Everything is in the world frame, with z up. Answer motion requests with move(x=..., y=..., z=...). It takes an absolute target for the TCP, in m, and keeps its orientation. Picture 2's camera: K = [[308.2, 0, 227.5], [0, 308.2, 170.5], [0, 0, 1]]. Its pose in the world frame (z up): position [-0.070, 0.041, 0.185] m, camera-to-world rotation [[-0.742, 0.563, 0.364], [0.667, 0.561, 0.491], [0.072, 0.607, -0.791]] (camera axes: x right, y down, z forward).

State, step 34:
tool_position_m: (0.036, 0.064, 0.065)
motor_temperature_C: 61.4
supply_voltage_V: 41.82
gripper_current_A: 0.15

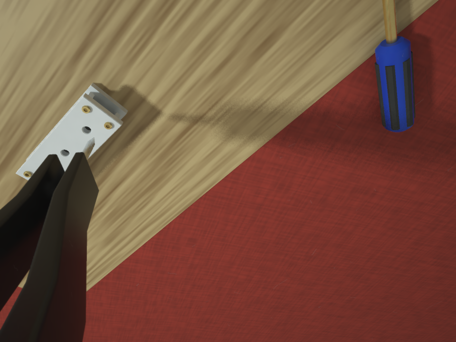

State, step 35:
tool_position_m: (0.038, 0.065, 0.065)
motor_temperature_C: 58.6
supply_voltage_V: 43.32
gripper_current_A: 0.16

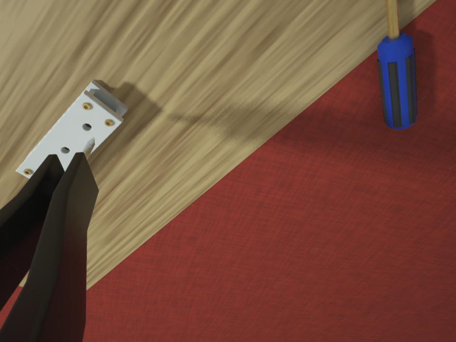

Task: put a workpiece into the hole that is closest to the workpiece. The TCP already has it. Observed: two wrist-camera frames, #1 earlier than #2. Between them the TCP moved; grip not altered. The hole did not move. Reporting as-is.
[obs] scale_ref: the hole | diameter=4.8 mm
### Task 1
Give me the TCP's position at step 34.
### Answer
(0.036, 0.064, 0.065)
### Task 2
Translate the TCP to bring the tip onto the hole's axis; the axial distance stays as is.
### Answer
move(x=0.043, y=0.060, z=0.065)
